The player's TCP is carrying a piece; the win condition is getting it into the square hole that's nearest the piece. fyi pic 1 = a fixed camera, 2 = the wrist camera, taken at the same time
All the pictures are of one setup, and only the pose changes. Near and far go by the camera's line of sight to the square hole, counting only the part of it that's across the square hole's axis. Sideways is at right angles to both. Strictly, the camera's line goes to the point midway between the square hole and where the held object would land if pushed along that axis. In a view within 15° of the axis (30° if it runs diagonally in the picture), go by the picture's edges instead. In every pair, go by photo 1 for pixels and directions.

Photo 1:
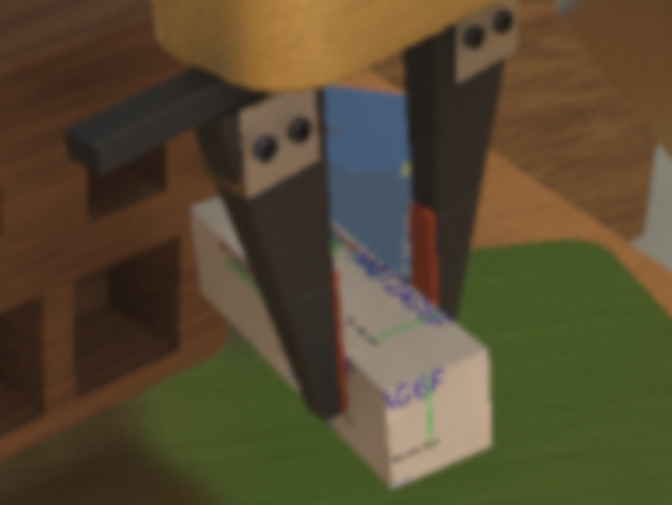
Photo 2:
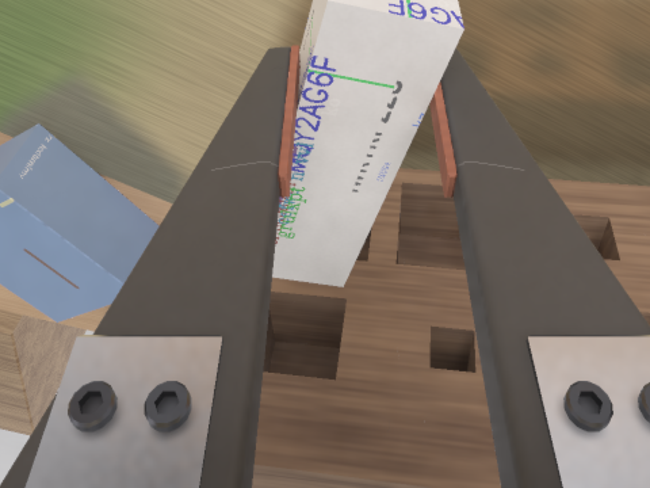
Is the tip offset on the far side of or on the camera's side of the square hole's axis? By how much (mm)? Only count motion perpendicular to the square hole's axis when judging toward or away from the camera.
3 mm to the camera's side

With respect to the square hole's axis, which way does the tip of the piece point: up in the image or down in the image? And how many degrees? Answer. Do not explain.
9° up
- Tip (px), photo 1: [239, 234]
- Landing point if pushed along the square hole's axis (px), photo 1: [116, 166]
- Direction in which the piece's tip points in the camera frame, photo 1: [-0.42, -0.36, 0.84]

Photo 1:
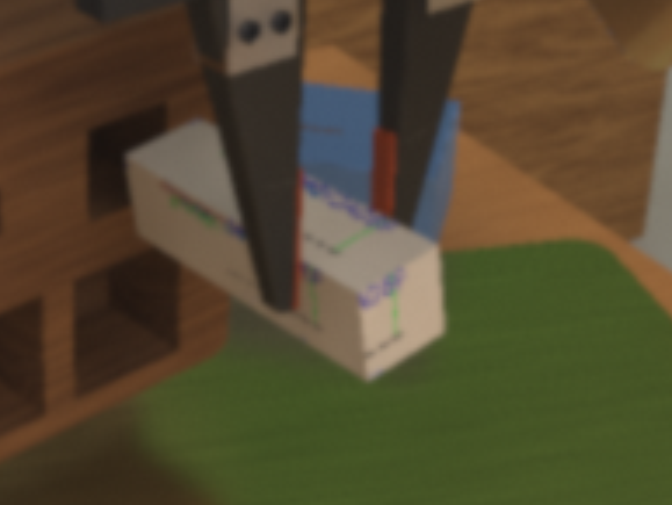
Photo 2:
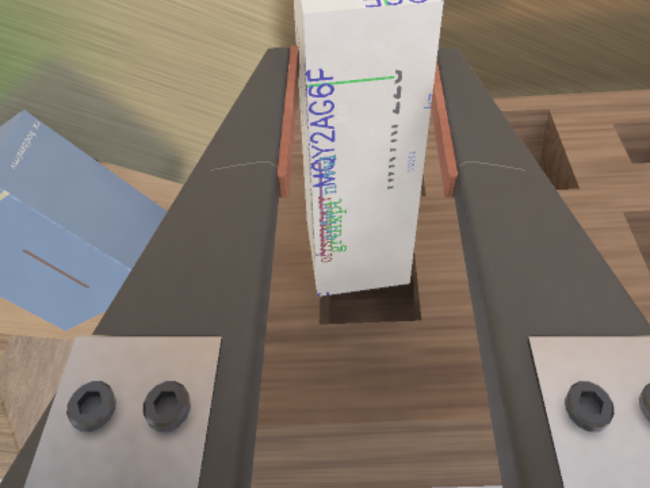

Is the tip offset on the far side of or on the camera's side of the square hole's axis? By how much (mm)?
2 mm to the far side
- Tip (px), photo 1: [168, 176]
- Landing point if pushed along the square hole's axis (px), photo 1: [136, 158]
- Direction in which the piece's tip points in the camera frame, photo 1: [-0.59, -0.31, 0.74]

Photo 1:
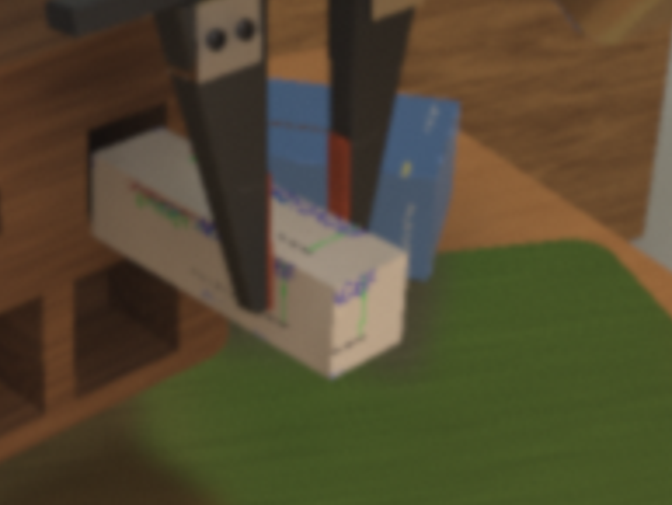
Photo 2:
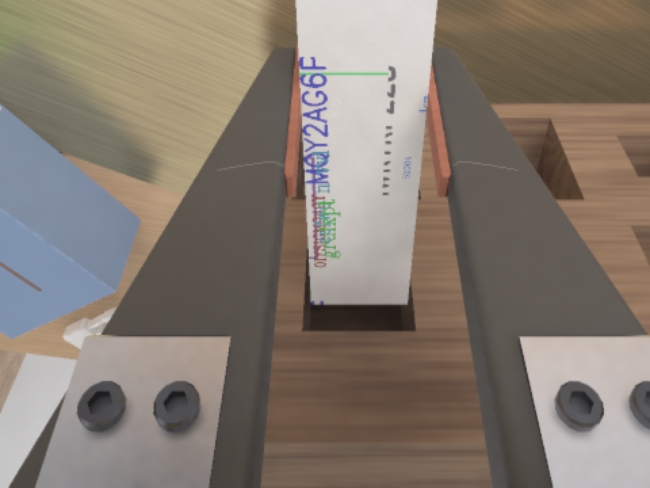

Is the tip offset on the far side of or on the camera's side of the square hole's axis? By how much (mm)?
3 mm to the far side

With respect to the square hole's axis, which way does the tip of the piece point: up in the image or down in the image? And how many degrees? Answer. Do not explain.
0°
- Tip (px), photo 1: [127, 181]
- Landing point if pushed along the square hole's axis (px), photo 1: [127, 181]
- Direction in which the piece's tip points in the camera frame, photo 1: [-0.65, -0.32, 0.69]

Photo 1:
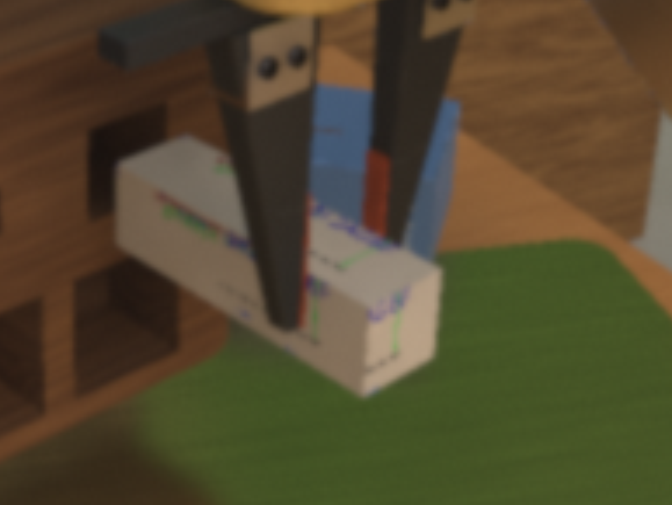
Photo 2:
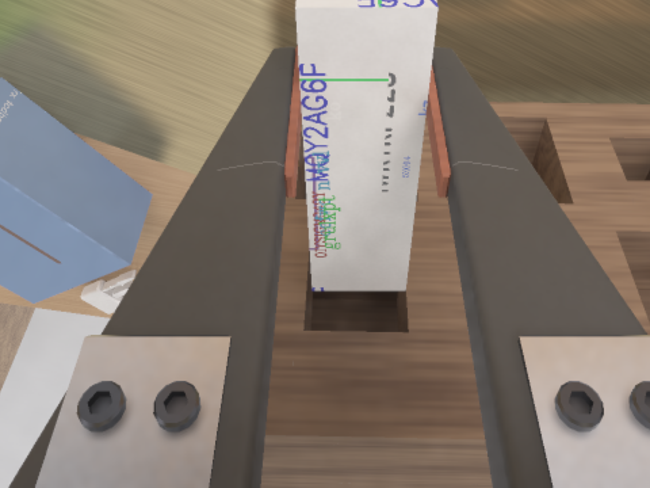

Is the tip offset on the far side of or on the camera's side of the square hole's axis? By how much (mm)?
2 mm to the far side

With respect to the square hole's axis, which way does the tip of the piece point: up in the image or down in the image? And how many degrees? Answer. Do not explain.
1° up
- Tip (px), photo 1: [152, 189]
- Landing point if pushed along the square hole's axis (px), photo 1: [127, 175]
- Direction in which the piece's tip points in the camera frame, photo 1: [-0.65, -0.33, 0.68]
